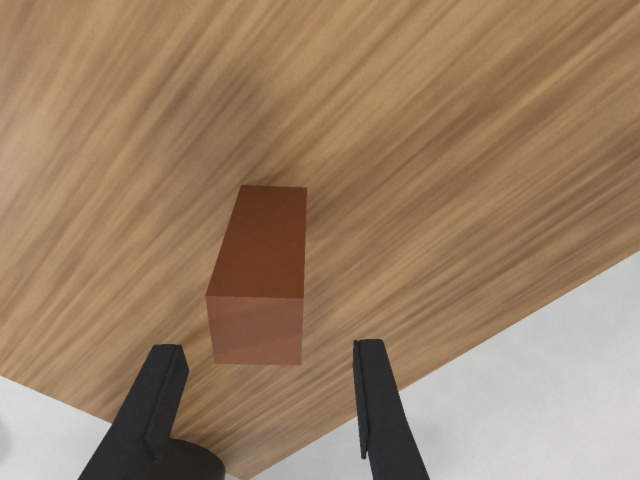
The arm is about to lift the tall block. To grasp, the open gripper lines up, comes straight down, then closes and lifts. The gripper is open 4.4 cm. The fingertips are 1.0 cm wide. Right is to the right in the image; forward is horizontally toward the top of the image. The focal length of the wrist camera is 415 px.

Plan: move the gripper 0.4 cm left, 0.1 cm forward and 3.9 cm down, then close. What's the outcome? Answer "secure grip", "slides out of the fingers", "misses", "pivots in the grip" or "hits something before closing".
secure grip
